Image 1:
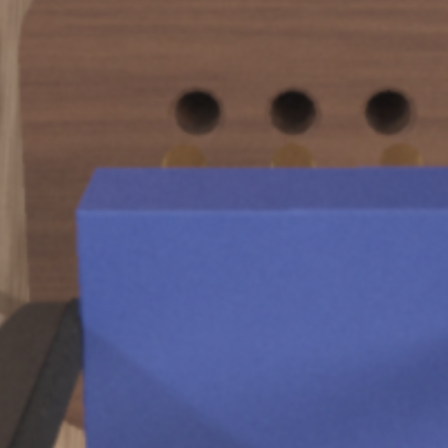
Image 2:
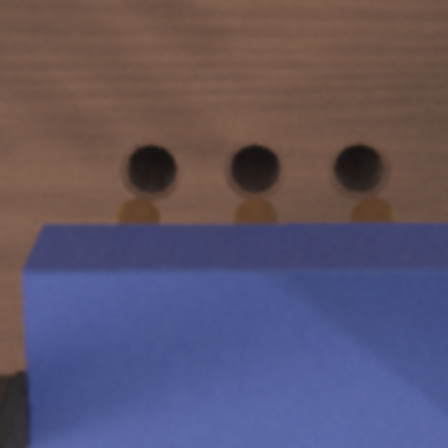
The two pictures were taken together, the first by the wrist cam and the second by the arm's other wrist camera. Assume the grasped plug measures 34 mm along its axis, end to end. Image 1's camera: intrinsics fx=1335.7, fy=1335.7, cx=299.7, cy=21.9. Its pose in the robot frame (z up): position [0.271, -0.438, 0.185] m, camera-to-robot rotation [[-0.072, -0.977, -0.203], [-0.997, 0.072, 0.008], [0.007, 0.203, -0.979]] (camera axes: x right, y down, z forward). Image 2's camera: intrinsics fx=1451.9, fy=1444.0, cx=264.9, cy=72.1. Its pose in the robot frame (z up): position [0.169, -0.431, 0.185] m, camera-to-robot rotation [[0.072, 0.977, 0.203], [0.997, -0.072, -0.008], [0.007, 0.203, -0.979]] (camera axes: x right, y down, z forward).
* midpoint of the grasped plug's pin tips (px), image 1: x=292, y=214
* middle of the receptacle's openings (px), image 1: x=292, y=160
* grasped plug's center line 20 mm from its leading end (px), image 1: x=292, y=285
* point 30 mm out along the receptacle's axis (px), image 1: x=293, y=247
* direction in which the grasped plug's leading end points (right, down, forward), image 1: [0.00, -0.20, 0.98]
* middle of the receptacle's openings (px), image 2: x=255, y=219
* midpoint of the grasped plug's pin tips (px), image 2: x=255, y=275
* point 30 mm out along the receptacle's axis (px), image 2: x=255, y=314
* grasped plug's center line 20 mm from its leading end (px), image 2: x=256, y=351
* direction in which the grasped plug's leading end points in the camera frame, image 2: [-0.01, -0.20, 0.98]
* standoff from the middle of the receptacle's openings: 19.5 mm
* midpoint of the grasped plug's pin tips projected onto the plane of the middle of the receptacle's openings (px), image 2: x=255, y=218
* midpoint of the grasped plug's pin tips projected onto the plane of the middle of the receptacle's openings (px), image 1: x=292, y=161
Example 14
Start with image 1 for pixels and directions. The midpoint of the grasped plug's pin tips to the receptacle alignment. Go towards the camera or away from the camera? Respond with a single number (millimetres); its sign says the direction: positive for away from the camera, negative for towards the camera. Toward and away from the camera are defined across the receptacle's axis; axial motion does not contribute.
-0.2
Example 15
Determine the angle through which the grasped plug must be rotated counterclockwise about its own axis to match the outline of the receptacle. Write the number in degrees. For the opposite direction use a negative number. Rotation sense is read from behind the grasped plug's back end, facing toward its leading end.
0
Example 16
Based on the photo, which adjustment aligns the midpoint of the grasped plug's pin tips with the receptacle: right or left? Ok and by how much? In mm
0.0 mm
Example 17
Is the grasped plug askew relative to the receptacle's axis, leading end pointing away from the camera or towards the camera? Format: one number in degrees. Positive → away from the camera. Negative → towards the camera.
0
